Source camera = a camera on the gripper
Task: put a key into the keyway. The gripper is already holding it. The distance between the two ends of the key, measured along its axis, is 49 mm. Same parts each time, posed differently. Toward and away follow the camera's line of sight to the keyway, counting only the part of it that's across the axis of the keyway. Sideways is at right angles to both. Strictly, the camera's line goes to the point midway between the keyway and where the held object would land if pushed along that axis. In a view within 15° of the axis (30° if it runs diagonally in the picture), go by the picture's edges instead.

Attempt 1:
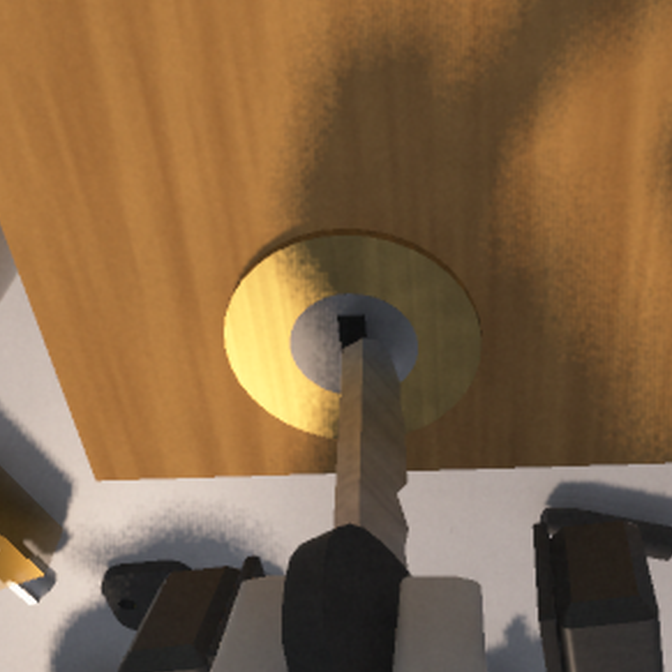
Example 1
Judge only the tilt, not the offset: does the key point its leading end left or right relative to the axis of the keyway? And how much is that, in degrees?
left, 2°
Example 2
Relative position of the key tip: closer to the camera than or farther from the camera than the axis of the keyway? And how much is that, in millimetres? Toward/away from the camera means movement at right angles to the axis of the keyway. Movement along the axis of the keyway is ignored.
farther, 0.4 mm

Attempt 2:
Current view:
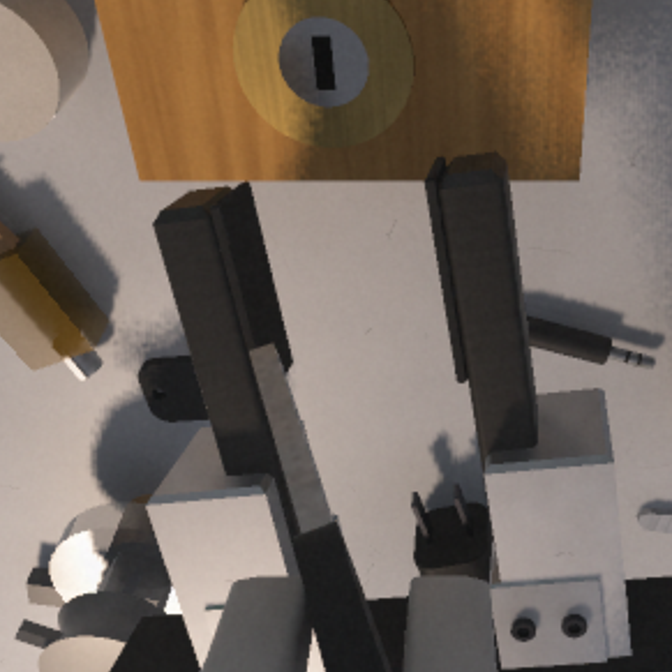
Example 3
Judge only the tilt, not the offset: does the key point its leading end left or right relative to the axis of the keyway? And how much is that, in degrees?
left, 19°
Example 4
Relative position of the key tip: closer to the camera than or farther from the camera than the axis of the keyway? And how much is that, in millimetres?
farther, 7.9 mm

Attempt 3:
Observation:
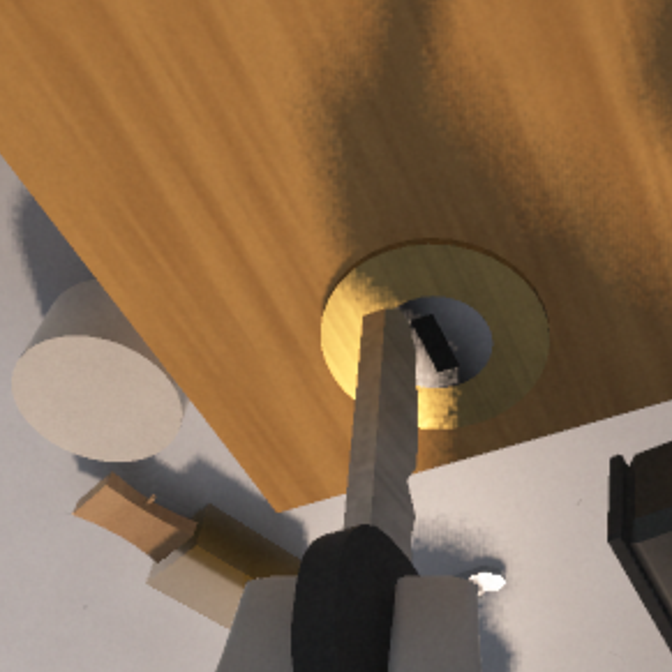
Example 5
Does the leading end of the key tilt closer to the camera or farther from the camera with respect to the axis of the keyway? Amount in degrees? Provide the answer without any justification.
closer, 7°
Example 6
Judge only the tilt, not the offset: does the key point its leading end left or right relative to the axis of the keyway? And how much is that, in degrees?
left, 2°
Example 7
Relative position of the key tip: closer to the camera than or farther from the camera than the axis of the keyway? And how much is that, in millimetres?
closer, 10.3 mm
